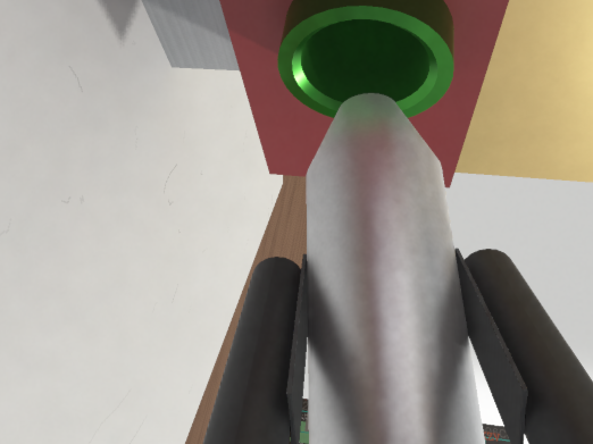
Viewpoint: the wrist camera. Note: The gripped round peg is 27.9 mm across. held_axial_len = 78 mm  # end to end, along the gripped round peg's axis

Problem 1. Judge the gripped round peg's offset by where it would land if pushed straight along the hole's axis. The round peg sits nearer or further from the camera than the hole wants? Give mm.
Further, 2.2 mm.
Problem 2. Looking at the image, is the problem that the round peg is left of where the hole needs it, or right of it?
It's right of it.
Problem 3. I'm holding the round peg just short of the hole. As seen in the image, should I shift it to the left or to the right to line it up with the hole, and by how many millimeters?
To the left, 1.8 mm
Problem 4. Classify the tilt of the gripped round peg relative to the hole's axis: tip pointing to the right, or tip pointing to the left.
Left
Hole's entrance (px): [363, 73]
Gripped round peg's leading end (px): [367, 111]
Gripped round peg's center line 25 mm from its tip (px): [376, 213]
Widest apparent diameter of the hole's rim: 130 px
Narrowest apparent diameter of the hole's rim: 86 px
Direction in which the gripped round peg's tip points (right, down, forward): [-0.01, -0.87, 0.50]
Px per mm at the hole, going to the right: 4.4
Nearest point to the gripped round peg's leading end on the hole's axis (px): [360, 105]
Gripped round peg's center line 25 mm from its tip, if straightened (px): [358, 212]
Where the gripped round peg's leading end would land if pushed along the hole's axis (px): [370, 79]
